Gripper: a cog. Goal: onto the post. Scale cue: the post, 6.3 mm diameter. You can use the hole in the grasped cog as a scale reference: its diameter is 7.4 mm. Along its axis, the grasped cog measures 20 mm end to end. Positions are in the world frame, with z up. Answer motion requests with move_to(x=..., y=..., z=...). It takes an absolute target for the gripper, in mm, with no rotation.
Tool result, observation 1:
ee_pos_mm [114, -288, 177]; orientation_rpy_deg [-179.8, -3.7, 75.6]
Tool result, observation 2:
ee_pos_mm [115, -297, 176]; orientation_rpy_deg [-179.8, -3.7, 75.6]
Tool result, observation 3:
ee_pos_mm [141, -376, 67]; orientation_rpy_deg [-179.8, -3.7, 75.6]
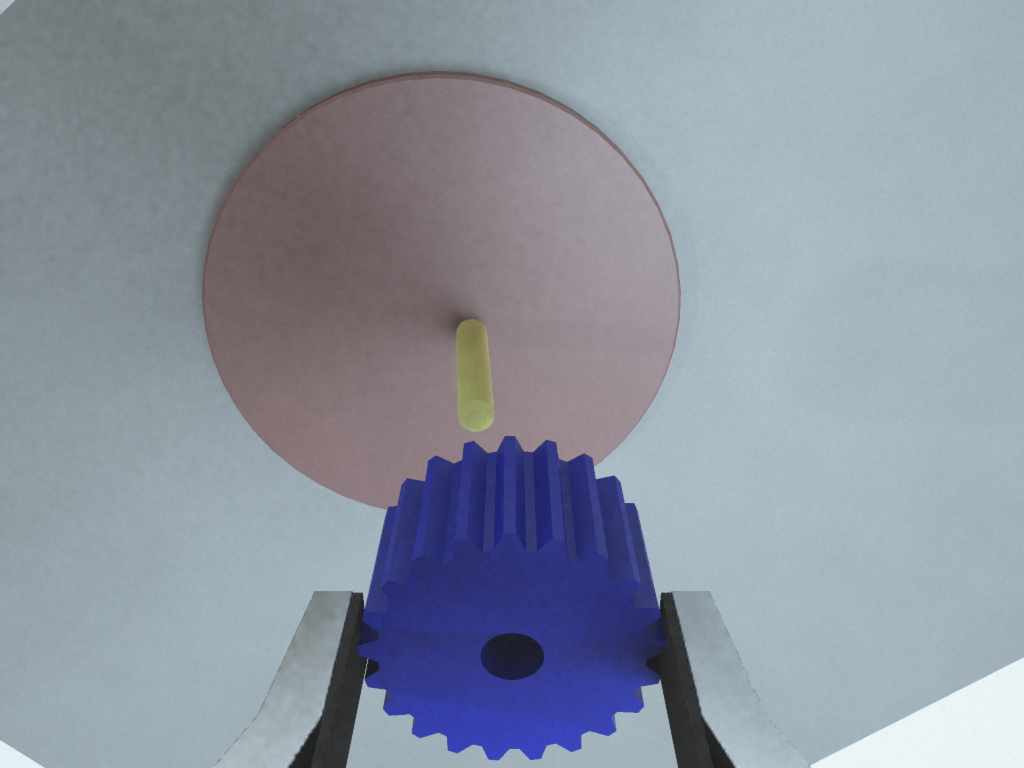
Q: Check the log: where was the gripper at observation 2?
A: [115, -297, 176]

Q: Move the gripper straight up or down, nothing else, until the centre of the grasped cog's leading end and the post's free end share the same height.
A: move_to(x=141, y=-376, z=34)

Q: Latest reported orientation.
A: [-179.8, -3.7, 75.6]
